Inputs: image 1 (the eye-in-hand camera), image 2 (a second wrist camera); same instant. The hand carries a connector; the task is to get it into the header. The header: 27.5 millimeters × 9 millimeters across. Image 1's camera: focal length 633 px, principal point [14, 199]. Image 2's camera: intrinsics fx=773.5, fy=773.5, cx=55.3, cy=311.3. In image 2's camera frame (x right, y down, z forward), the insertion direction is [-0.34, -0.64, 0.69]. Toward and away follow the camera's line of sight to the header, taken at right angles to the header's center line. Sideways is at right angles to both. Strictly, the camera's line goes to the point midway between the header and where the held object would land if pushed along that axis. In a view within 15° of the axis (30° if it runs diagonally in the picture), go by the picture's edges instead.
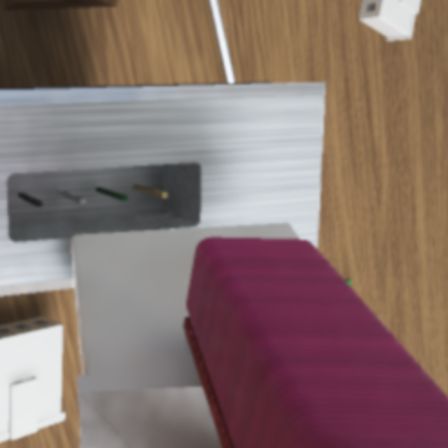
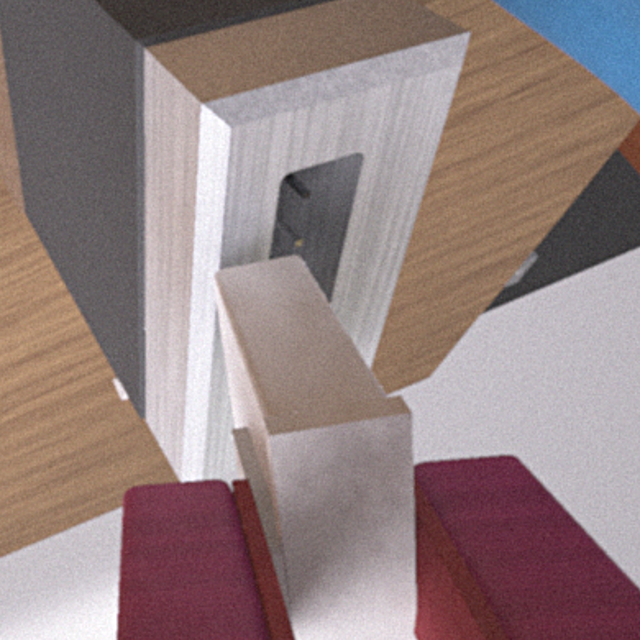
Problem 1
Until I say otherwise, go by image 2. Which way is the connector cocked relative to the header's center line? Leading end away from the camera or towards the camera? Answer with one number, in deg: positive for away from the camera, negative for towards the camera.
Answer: 25

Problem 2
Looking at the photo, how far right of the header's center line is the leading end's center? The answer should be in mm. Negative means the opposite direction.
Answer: -9.3

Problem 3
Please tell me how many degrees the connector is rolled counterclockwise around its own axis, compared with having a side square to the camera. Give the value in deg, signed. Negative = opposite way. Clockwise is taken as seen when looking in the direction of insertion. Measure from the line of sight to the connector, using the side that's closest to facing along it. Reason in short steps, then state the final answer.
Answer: Across its leading end, its midline runs from [228, 384] to [311, 370]
Square to the camera, that would run from [230, 391] to [310, 363]
So it's rolled about 12° clockwise
So: -12

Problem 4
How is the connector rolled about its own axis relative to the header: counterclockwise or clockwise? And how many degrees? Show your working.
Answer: Across its leading end, its midline runs from [228, 384] to [311, 370]
Matched to the header, that would run from [228, 381] to [311, 373]
So it's rolled about 5° counterclockwise
So: counterclockwise, 5°

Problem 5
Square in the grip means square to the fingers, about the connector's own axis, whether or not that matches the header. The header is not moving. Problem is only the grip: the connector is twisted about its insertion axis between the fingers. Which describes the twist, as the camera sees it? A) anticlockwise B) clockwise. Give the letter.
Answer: A

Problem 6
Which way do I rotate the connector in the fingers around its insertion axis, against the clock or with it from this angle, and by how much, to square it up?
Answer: With the clock, 5°

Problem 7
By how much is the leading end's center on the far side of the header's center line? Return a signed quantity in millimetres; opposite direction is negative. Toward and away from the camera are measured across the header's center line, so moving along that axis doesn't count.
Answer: 2.3

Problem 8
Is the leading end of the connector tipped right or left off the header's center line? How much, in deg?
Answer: right, 7°
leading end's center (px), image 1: [178, 256]
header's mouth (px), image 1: [108, 201]
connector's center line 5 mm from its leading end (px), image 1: [187, 278]
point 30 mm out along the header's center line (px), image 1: [248, 251]
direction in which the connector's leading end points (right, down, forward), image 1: [0.03, -0.47, 0.88]
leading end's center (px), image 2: [270, 377]
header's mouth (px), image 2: [303, 273]
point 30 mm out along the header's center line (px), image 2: [519, 508]
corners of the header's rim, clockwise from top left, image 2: [280, 174], [366, 149], [320, 350], [252, 373]
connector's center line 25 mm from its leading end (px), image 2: [342, 559]
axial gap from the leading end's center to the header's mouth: 6.1 mm
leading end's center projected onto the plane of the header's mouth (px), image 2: [240, 338]
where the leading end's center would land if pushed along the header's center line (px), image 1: [156, 245]

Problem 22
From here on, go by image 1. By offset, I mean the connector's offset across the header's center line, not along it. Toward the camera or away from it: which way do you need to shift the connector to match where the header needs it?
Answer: Toward

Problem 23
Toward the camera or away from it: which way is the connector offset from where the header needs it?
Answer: Away

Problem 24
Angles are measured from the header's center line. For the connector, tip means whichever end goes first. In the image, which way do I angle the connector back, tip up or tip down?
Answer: Tip down
